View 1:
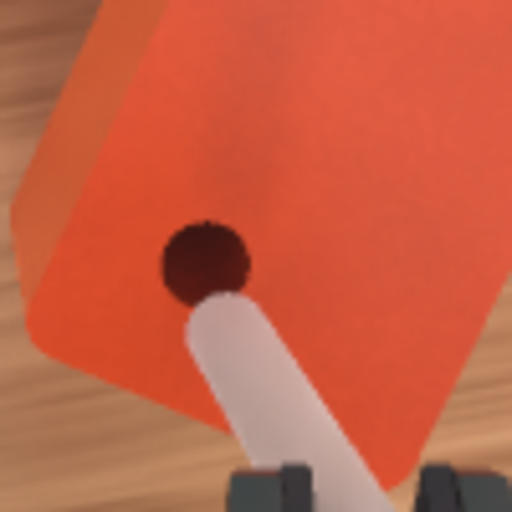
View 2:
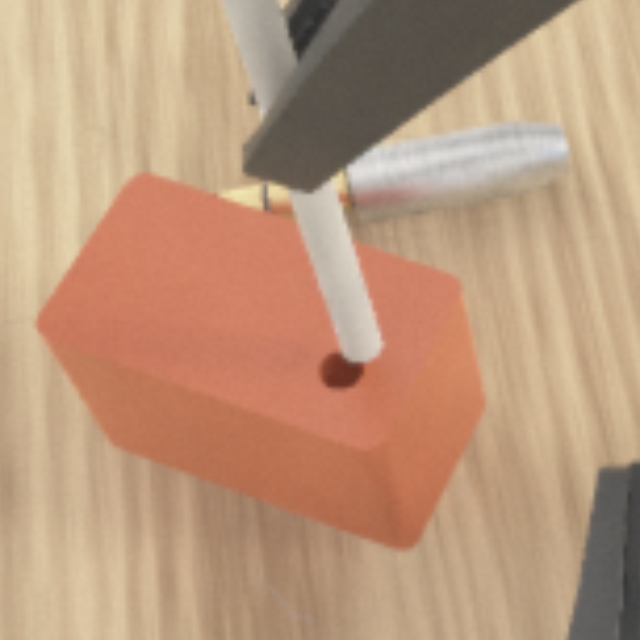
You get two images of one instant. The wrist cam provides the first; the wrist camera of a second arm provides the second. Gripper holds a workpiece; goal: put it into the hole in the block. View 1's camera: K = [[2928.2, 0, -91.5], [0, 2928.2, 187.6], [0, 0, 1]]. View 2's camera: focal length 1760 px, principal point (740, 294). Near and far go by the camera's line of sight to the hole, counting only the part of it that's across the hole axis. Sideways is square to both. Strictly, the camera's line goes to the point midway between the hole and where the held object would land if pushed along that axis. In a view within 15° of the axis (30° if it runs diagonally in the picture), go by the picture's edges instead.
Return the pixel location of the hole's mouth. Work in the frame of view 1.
(205, 265)
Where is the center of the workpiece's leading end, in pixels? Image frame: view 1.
(225, 330)
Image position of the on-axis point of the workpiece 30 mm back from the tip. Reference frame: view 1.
(307, 466)
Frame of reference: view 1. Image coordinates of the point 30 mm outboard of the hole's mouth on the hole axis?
(260, 390)
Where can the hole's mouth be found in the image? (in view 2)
(341, 370)
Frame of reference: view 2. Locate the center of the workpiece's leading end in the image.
(362, 347)
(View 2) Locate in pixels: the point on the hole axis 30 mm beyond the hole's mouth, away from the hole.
(295, 243)
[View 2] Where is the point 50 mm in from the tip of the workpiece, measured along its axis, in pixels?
(280, 93)
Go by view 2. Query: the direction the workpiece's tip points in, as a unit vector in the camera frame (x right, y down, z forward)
[-0.01, 0.54, 0.84]
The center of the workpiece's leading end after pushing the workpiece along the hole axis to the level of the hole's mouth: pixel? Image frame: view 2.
(367, 362)
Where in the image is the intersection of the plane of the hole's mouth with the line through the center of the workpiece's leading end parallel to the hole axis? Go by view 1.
(219, 315)
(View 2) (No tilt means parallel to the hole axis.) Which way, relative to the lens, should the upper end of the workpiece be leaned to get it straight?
Toward the lens
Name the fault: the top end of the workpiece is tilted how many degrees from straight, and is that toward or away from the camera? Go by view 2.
2 degrees away from the camera
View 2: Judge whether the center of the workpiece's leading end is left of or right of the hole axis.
Right
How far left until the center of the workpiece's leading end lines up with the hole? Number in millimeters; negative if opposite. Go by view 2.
+3.4
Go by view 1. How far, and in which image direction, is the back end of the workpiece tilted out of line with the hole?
2° to the right
